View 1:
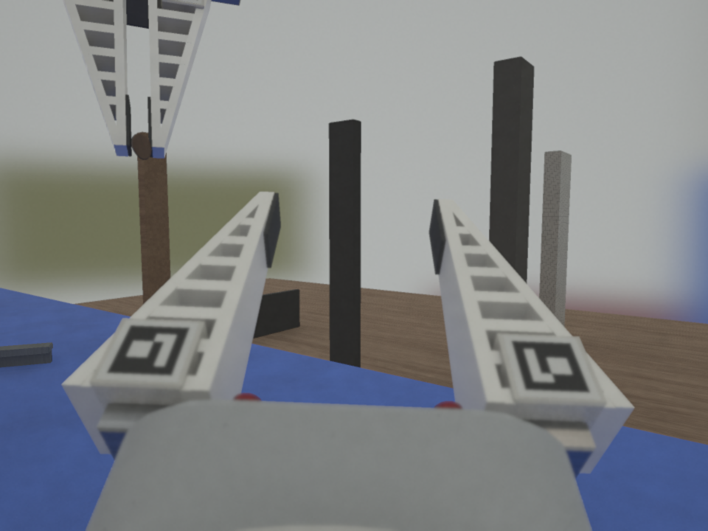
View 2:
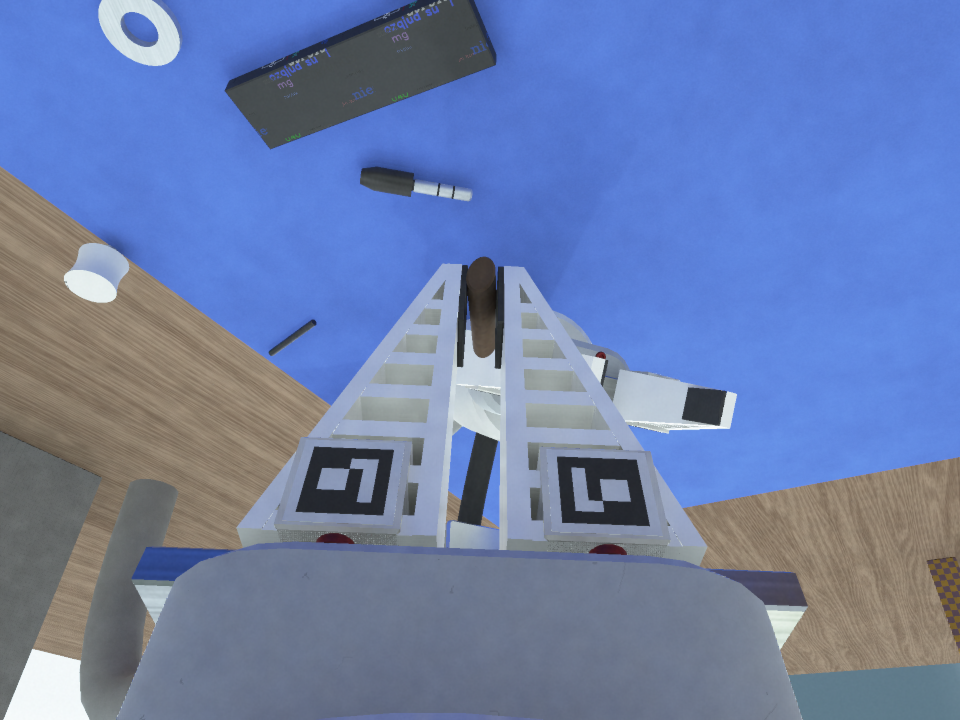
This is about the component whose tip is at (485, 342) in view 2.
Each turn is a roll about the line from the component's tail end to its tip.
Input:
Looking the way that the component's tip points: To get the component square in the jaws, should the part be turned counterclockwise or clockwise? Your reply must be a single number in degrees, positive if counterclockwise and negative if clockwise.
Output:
11

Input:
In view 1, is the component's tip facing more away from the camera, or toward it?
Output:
toward

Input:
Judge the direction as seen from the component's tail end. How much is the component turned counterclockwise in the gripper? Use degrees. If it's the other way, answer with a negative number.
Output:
-11

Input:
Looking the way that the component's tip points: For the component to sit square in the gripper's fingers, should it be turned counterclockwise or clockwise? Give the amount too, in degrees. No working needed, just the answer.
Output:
counterclockwise, 11°
